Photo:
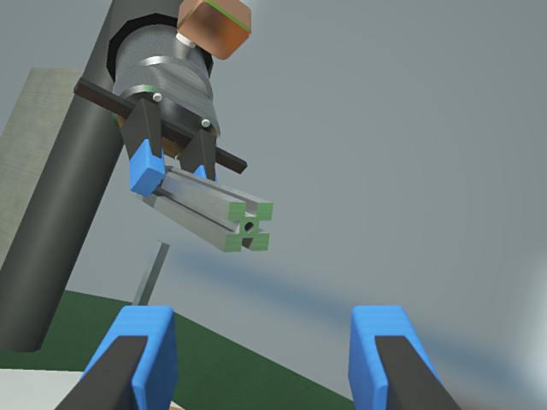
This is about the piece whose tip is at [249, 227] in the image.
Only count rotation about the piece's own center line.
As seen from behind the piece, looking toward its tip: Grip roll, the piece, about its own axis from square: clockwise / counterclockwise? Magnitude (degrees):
clockwise, 20 degrees

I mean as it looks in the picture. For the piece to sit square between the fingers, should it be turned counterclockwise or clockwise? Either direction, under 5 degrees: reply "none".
clockwise
